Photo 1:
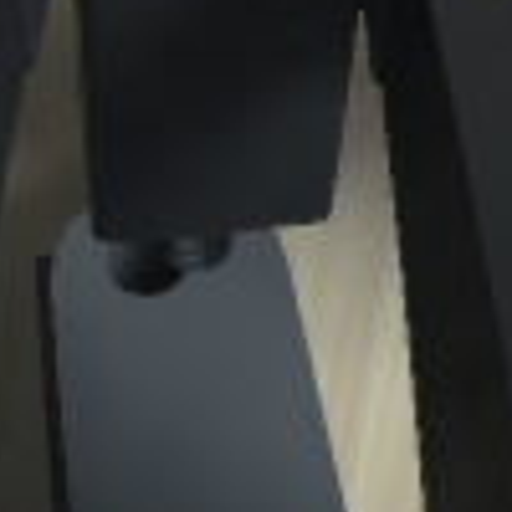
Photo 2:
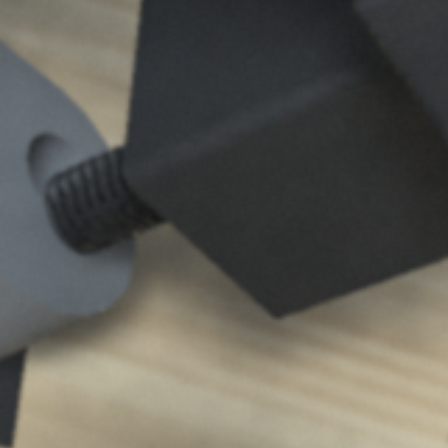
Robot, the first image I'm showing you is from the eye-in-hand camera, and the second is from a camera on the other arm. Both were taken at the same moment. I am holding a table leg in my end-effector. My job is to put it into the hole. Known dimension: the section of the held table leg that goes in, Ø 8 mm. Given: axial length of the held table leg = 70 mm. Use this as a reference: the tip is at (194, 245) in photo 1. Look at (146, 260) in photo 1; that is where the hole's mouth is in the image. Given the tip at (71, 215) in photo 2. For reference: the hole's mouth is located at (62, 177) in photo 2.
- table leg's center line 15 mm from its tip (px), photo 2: (211, 153)
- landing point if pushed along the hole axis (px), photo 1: (193, 253)
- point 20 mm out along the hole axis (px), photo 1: (145, 142)

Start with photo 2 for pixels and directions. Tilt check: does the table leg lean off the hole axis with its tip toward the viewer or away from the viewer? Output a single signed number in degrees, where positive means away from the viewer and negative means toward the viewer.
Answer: -2

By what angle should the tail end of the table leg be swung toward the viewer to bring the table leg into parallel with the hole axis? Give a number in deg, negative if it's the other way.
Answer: 2
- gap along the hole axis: 1.6 mm

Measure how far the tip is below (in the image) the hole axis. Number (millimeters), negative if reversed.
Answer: 3.3
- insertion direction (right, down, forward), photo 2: [-0.70, 0.38, 0.61]
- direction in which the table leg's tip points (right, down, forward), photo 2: [-0.75, 0.33, 0.57]

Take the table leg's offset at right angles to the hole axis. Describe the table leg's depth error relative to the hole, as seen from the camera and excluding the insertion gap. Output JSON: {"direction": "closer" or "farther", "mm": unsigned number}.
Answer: {"direction": "closer", "mm": 3.8}

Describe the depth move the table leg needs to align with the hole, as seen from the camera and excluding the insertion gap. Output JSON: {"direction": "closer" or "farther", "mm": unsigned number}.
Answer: {"direction": "farther", "mm": 3.8}
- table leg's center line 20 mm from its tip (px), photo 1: (199, 111)
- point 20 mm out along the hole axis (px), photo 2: (234, 79)

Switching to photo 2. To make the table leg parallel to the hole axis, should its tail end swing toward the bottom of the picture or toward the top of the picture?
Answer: up

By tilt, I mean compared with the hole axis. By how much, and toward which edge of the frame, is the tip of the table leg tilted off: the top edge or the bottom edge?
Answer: 4° toward the top edge
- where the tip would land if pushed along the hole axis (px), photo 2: (58, 222)

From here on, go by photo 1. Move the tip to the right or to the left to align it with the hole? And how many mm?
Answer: 4.9 mm left
